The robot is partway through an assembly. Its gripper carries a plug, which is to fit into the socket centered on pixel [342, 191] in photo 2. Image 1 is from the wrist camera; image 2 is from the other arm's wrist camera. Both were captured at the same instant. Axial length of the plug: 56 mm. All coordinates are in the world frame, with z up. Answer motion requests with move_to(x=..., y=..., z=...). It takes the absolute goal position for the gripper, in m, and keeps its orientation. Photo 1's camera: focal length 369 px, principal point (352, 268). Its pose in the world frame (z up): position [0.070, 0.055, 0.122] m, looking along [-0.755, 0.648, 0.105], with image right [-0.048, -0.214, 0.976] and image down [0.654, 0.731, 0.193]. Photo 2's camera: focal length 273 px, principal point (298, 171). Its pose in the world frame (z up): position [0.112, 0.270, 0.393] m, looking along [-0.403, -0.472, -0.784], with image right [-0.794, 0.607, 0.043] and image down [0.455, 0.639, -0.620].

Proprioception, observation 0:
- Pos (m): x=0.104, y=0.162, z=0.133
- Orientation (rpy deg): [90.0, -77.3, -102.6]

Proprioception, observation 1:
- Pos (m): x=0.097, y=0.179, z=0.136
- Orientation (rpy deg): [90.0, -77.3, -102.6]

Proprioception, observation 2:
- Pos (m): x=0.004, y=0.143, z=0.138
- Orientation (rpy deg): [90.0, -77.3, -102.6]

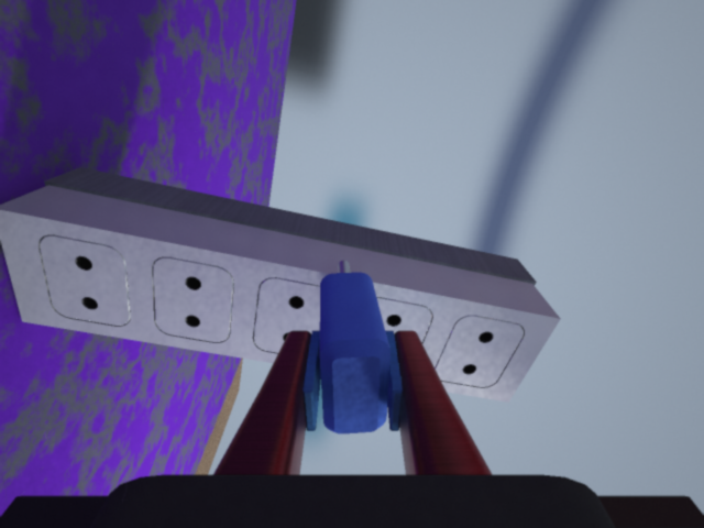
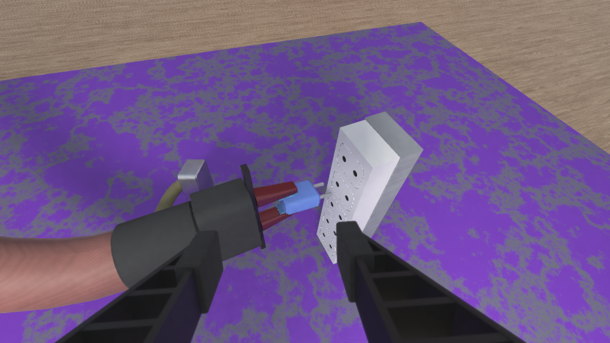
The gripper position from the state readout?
x=0.004, y=0.143, z=0.138
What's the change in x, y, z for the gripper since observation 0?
x=-0.100, y=-0.019, z=0.005
